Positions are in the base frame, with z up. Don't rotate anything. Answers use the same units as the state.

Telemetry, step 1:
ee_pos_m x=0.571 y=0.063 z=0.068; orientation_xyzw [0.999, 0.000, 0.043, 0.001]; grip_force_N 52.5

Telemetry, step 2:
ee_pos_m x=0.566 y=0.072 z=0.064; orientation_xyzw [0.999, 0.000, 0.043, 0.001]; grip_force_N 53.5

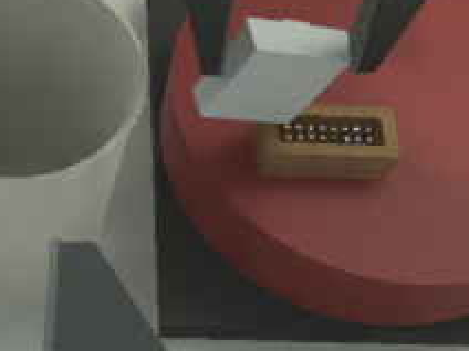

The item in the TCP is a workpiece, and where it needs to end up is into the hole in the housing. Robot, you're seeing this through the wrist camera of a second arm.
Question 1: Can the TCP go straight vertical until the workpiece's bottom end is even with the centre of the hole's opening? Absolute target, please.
x=0.566 y=0.072 z=0.059
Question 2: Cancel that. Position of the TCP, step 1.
x=0.571 y=0.063 z=0.068
